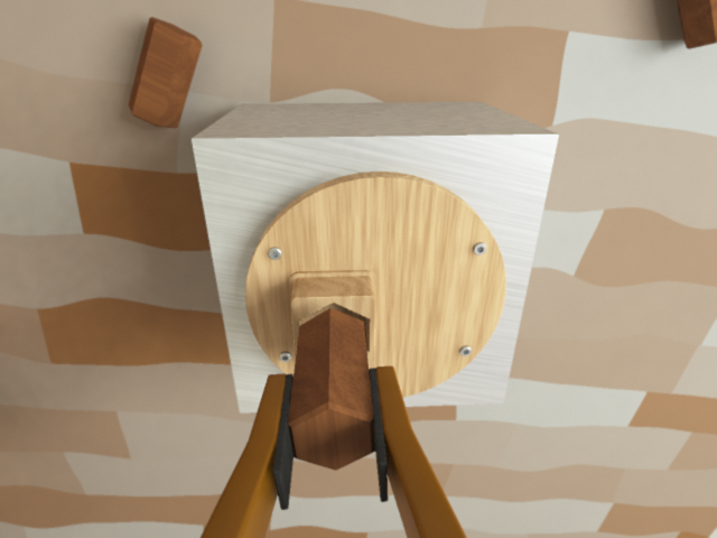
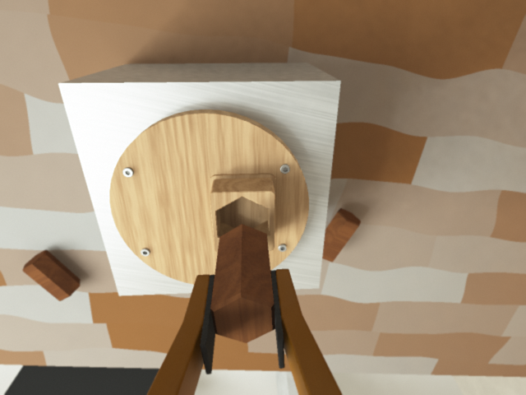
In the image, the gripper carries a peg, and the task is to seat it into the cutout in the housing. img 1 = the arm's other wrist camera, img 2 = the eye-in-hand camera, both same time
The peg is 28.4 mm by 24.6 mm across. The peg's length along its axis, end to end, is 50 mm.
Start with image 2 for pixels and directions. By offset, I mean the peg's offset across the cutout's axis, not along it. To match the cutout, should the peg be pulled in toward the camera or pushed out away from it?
Pulled in
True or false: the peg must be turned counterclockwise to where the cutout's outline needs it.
False
